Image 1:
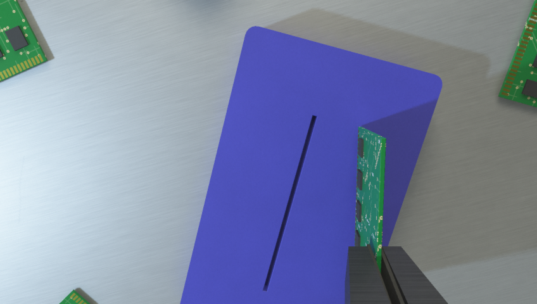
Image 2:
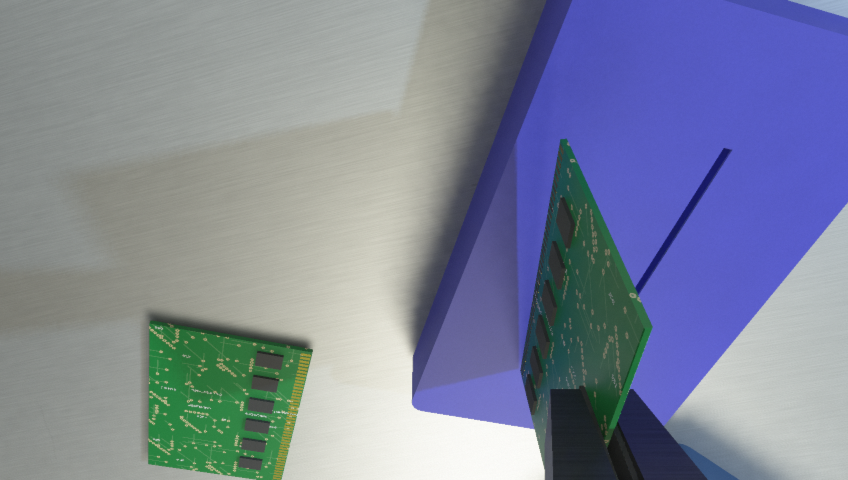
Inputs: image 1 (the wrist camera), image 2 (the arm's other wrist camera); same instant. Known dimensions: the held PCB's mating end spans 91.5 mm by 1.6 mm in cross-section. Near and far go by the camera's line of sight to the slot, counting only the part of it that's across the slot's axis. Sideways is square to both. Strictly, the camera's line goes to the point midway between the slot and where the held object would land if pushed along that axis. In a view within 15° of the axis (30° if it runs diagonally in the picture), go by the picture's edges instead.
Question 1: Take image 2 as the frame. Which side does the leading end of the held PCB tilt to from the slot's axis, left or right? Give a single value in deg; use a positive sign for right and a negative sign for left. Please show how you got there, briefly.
Leading end at [539, 273]
30 mm back along its center line: [565, 358]
If it were straight, that would be at [556, 353]
The difference has a component of 7.1 px right
At about 4.03 px/mm, that's 7.1 / 4.03 = 1.8 mm
Its rear end leans asin(1.8 / 30) = 3° that way, so its leading end points left
Answer: -3
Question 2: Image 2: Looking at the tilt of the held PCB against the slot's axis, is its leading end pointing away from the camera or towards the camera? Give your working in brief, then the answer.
Leading end at [539, 273]
30 mm back along its center line: [565, 358]
If it were straight, that would be at [556, 353]
The difference has a component of 7.7 px away from the camera
At about 2.67 px/mm, that's 7.7 / 2.67 = 2.9 mm
Its rear end leans asin(2.9 / 30) = 6° that way, so its leading end points towards the camera
Answer: Towards
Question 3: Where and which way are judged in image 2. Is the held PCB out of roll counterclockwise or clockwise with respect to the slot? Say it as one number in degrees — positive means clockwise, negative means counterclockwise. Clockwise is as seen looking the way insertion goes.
-15
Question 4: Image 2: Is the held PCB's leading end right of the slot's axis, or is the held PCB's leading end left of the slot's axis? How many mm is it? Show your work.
Leading end at [539, 273], slot at [644, 279]
Gap along the axis ≈ 4.2 mm
Pushed straight in, it lands at [537, 264]
Its miss has a component of 97.5 px left
Scale that way ≈ 3.5 px/mm
Offset = 97.5 / 3.5 = 27.9 mm
Answer: Left, 27.9 mm
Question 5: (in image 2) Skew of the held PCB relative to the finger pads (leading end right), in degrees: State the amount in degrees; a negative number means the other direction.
-5
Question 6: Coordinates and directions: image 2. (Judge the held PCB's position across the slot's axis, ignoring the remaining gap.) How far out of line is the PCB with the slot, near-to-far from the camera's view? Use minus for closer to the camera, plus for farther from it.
-17.5 mm
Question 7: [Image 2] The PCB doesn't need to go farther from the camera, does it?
Yes, it does.
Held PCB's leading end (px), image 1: [356, 222]
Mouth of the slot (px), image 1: [288, 207]
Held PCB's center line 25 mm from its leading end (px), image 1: [364, 240]
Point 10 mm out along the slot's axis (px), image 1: [290, 214]
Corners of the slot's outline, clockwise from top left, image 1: [311, 119], [316, 120], [267, 288], [264, 287]
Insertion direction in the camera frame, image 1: [0.00, -0.19, 0.98]
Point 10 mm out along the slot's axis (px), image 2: [653, 303]
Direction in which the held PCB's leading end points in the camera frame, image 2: [-0.09, -0.67, 0.73]
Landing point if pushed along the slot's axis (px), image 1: [355, 219]
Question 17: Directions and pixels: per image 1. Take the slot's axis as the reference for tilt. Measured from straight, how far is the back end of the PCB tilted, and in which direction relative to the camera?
6°, toward the camera
